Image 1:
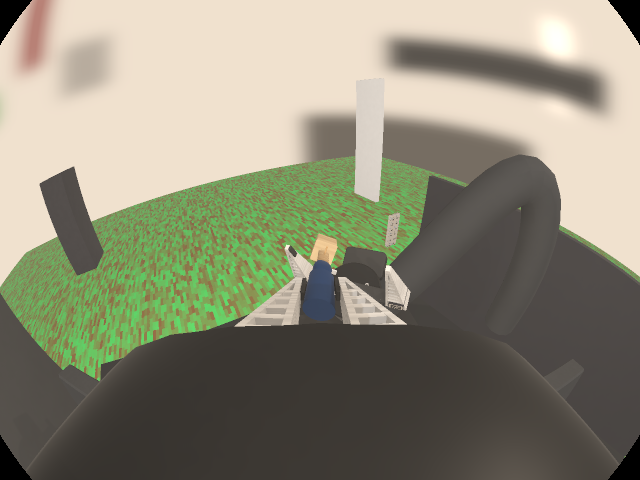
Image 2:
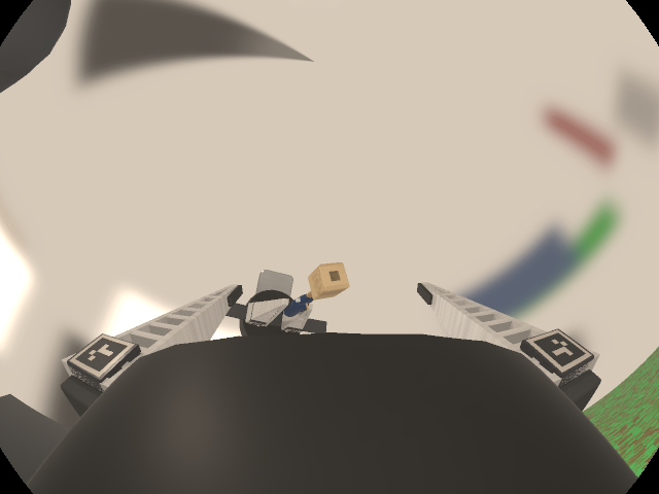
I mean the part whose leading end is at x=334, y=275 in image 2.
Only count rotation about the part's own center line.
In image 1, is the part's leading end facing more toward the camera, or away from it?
Away

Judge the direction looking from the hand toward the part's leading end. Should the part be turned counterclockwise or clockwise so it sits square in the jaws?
Counterclockwise

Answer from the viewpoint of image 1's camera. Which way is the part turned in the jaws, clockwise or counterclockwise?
Clockwise

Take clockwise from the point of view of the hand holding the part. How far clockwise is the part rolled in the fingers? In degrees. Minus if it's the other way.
20
